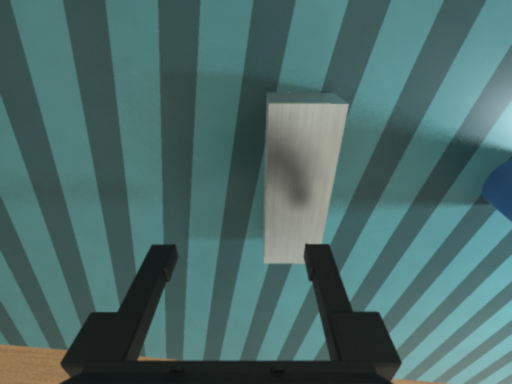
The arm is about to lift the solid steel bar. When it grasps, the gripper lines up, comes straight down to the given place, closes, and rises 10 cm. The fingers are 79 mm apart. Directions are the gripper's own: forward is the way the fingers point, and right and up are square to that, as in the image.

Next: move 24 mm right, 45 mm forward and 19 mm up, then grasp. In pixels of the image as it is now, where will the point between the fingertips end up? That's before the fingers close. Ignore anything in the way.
(276, 186)

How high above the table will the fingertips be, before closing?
13 mm

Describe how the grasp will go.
It's held firmly, and lifts cleanly.

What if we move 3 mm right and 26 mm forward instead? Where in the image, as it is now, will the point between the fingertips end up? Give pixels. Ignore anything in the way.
(247, 222)

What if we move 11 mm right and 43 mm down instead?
(257, 293)

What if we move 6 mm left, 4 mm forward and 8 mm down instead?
(232, 254)
